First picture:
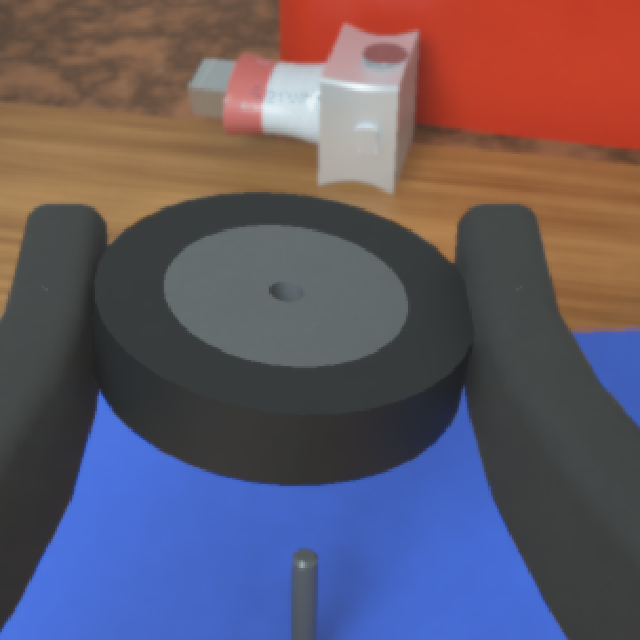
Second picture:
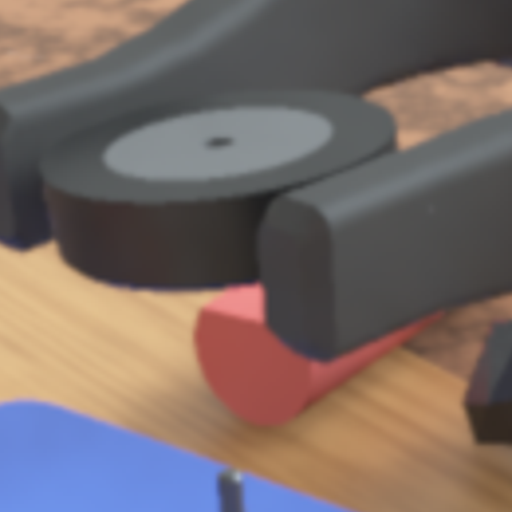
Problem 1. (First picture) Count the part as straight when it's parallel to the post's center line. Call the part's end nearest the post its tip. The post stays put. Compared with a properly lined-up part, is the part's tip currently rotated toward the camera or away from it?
The tip is rotated 2° toward the camera.
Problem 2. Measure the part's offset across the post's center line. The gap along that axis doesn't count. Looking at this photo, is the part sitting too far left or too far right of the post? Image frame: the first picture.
It's sitting too far left.
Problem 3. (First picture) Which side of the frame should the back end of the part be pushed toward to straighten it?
Left
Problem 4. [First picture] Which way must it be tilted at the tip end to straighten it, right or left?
right
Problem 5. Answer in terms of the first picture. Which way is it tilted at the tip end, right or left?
left
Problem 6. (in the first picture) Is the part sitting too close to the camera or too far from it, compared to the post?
Too close
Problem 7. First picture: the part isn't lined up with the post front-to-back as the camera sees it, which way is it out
forward, toward the camera
